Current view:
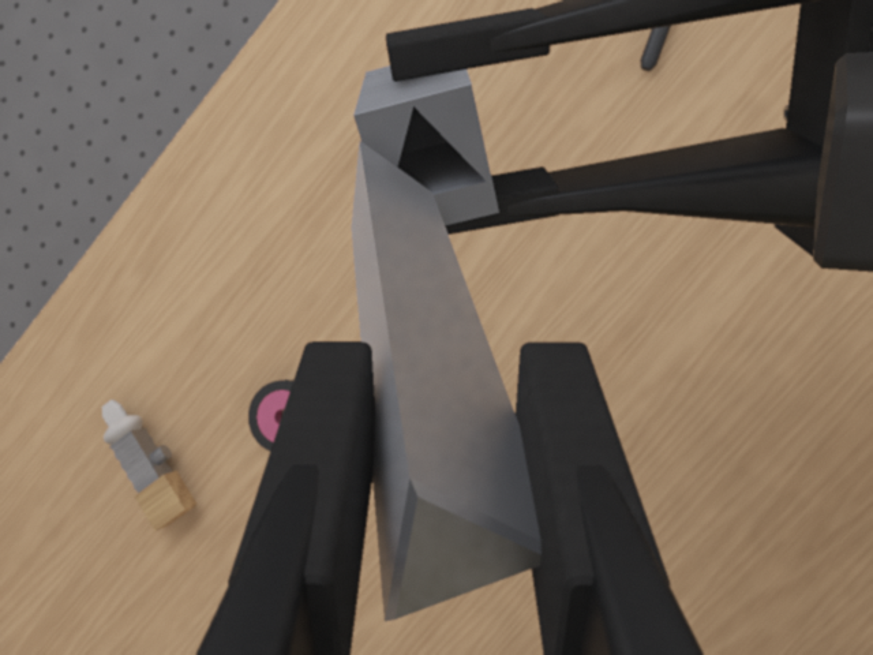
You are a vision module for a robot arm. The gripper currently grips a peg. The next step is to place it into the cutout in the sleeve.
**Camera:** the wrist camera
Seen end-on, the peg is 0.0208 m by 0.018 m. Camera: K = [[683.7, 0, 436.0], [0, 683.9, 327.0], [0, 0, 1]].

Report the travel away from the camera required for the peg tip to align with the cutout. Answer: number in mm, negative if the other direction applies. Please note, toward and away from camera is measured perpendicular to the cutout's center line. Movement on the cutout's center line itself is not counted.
-4.9

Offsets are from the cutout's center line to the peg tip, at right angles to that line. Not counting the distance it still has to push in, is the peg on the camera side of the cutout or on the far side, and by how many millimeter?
On the far side, 4.9 mm.
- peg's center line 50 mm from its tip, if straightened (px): [369, 290]

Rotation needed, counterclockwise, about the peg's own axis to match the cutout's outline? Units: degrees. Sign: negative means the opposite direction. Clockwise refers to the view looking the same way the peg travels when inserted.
-7.3

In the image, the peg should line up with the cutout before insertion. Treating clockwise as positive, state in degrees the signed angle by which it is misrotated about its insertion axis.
-7.3°
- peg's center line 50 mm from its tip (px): [401, 289]
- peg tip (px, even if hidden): [381, 186]
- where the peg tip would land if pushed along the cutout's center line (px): [381, 184]
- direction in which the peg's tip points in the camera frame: [-0.14, -0.52, 0.84]
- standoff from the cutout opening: 1.3 mm

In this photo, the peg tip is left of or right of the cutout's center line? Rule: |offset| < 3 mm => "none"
left

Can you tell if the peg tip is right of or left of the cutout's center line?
left
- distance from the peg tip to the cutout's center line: 12.0 mm
